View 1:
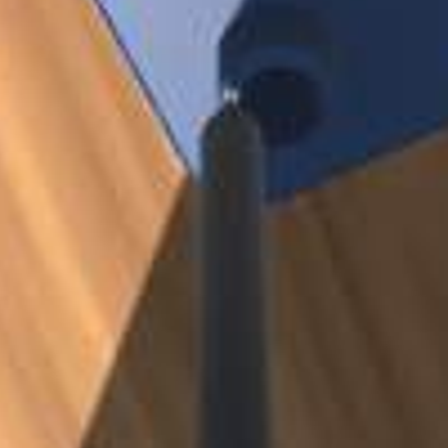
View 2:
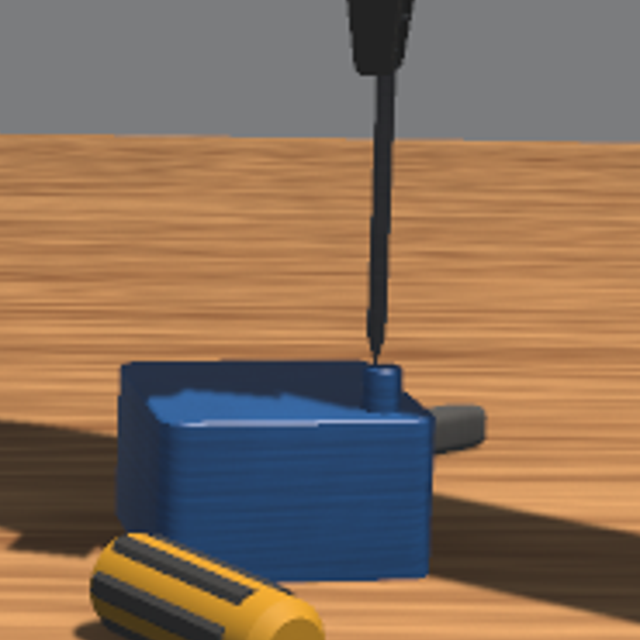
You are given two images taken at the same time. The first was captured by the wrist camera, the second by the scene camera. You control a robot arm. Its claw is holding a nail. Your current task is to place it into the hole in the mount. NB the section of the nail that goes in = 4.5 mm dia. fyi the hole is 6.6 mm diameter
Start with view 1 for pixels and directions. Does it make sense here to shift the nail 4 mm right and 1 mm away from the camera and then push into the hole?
Yes. It's already straight, so go ahead.
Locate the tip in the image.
(230, 103)
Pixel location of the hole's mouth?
(280, 107)
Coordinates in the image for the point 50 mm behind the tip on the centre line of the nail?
(233, 430)
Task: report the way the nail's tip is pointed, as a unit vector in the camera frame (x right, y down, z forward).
[0.00, -0.40, 0.92]
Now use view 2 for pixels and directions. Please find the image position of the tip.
(375, 362)
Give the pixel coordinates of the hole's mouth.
(382, 366)
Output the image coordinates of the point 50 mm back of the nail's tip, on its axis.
(383, 148)
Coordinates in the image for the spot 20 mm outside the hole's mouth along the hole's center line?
(385, 281)
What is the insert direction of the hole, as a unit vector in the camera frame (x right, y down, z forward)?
[-0.02, 0.99, 0.13]
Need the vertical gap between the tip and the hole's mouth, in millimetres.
2 mm
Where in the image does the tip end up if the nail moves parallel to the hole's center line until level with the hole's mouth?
(375, 369)
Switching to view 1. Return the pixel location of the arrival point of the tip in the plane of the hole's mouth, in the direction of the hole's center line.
(230, 95)
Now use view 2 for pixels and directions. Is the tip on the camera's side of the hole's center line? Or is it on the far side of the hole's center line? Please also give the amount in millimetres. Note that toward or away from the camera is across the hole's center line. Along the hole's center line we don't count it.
Camera's side, 4 mm
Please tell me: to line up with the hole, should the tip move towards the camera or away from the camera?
Away
